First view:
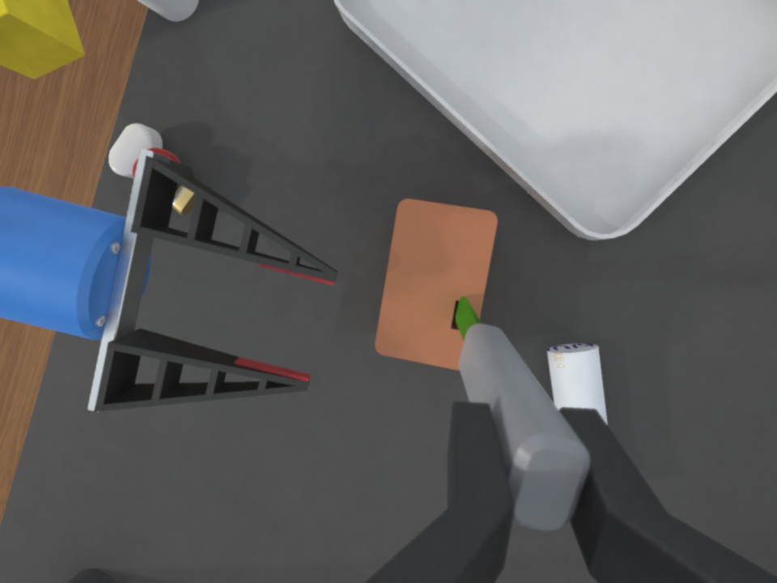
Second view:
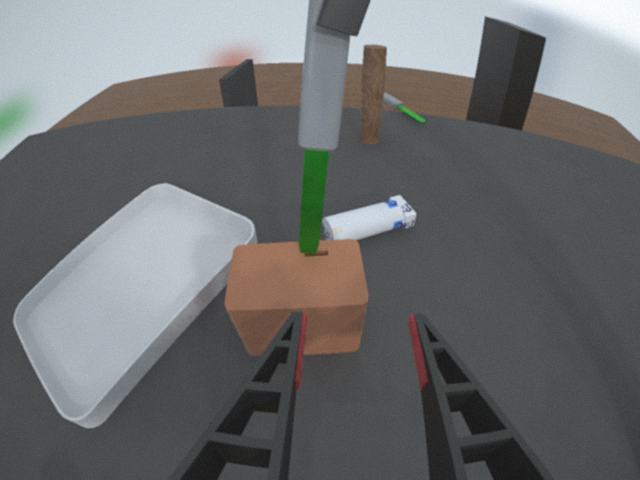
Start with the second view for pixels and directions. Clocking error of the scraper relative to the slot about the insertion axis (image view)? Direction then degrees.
CW 4 deg
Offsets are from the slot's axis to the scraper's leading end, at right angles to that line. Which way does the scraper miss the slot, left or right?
left
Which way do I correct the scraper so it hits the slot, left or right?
right
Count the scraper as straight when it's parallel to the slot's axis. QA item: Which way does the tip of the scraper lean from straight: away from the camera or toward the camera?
The tip leans 8° toward the camera.
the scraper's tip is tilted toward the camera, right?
yes
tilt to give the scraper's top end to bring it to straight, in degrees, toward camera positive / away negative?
+8°
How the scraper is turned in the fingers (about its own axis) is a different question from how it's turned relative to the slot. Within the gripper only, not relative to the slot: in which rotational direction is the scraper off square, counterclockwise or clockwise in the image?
Clockwise
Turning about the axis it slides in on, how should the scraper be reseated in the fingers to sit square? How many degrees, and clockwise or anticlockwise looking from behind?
10 degrees anticlockwise
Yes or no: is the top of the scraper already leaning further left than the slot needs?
no
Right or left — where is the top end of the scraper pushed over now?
It is pushed over to the right.
